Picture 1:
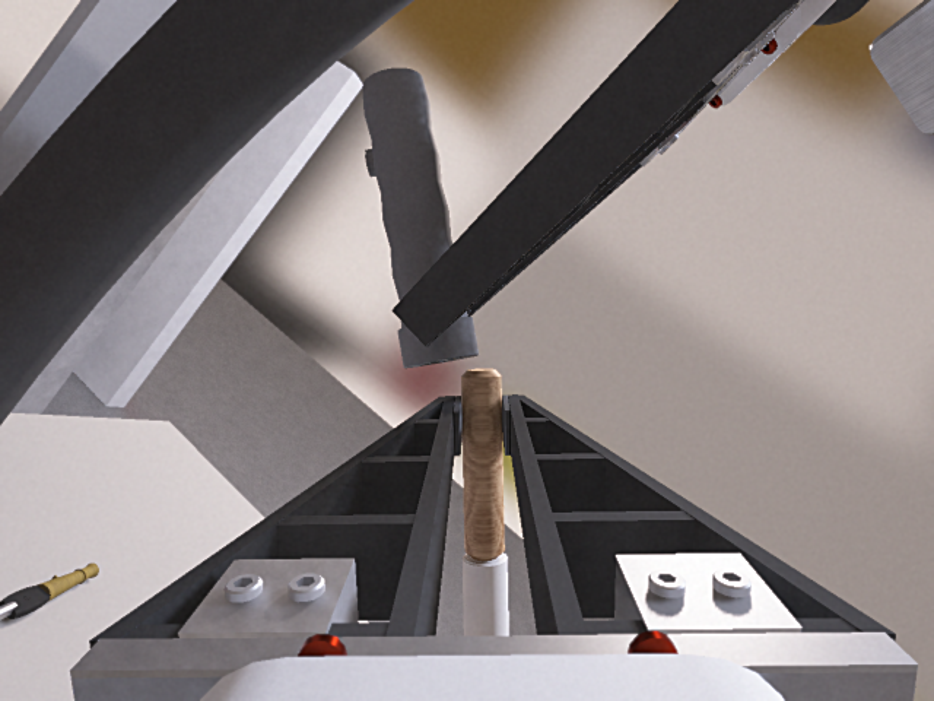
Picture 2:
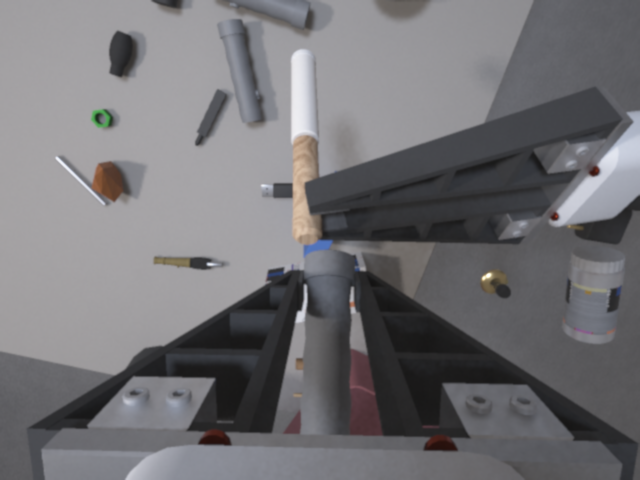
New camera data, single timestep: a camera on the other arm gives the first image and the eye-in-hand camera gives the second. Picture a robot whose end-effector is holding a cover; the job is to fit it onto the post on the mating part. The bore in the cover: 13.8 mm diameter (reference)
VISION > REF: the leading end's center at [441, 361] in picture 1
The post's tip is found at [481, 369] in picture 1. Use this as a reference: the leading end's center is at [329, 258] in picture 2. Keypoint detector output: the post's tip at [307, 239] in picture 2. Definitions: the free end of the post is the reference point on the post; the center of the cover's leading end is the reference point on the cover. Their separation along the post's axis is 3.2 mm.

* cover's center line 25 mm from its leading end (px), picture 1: [427, 279]
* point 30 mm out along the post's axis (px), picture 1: [479, 273]
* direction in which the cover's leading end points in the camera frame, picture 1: [0.17, 0.98, -0.04]
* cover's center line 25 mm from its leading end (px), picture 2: [328, 313]
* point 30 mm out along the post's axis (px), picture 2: [308, 304]
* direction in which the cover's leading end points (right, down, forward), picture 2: [0.03, -0.92, 0.39]
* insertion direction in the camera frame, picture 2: [-0.04, -0.85, 0.53]
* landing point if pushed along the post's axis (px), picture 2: [329, 252]
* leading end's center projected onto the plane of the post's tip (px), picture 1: [441, 372]
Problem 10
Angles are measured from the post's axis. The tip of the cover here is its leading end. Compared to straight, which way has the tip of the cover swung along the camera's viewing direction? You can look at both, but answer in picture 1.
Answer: Toward the camera
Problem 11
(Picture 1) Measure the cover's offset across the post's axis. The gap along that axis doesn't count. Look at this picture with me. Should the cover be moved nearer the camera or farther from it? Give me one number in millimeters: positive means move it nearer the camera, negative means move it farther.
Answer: -9.5 mm
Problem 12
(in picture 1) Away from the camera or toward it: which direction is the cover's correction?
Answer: Away from the camera.
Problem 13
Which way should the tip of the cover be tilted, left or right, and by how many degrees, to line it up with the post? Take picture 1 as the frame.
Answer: Left, 9 degrees
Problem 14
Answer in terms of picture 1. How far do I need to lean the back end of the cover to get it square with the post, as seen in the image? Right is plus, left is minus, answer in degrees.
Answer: 9°
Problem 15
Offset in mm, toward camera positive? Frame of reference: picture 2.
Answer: -12.0 mm
